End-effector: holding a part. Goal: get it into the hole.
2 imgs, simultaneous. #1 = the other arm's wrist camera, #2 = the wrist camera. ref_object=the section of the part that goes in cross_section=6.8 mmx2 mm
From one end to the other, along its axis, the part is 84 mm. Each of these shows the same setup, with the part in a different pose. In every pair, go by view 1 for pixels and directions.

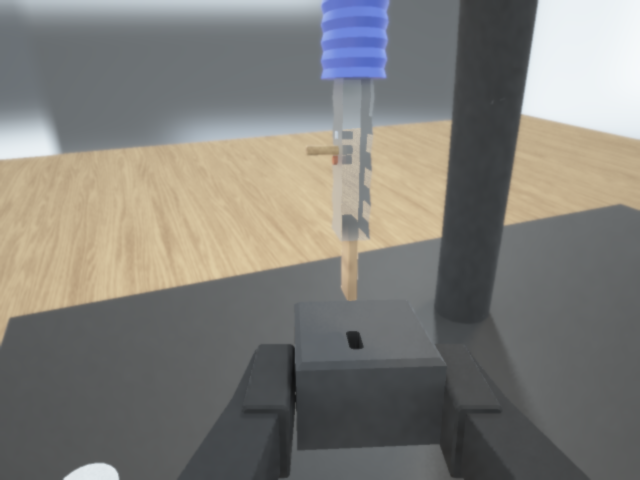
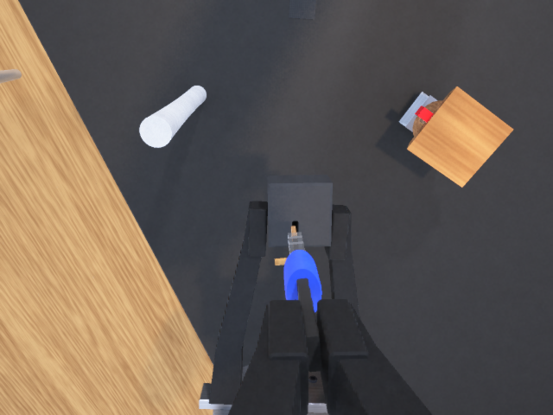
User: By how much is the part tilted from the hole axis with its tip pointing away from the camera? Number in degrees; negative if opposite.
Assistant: 0
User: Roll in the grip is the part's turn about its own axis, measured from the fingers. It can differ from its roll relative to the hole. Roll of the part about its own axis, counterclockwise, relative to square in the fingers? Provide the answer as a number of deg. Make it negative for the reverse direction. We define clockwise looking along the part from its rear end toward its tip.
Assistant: +5
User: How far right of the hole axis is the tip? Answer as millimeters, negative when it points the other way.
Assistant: -1.4
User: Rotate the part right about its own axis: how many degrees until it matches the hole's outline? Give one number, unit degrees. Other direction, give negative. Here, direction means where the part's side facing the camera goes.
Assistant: -5
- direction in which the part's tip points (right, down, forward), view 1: [0.00, 0.96, 0.29]

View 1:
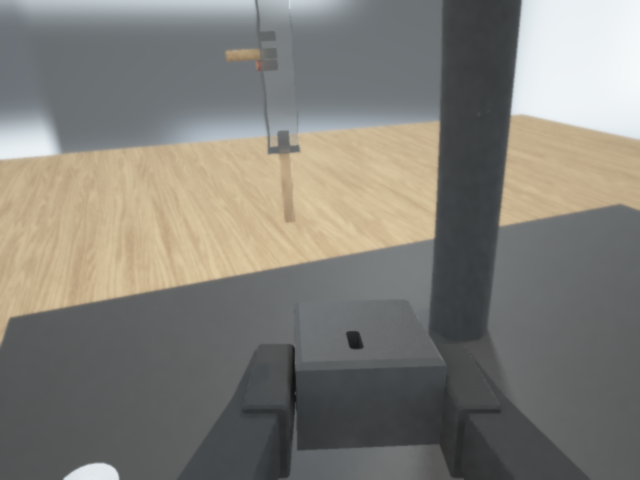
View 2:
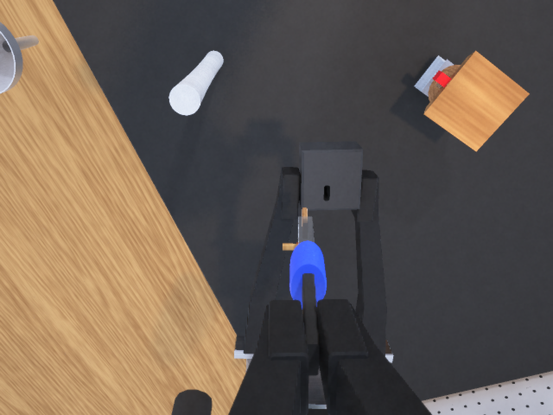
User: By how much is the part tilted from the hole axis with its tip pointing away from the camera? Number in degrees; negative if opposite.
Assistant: +2
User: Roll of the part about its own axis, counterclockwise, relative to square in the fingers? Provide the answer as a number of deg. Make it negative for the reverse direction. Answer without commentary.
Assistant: 0
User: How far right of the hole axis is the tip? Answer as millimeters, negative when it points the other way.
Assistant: -12.7
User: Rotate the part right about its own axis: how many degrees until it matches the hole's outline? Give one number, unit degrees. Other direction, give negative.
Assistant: 0
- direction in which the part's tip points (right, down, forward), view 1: [0.06, 0.95, 0.32]

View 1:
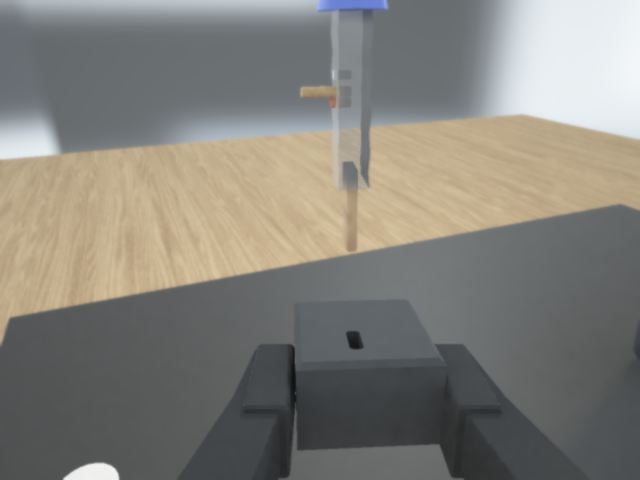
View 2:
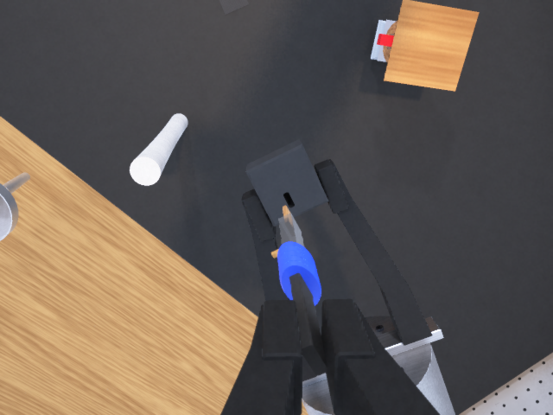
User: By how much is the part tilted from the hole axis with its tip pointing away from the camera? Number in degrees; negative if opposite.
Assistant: +7
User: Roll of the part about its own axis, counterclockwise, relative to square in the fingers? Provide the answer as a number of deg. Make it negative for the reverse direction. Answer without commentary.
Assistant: +27
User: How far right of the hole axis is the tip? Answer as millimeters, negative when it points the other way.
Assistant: -1.4
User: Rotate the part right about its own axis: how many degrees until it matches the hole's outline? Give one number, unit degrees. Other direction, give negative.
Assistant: -2
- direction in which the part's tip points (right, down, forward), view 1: [0.02, 0.91, 0.41]
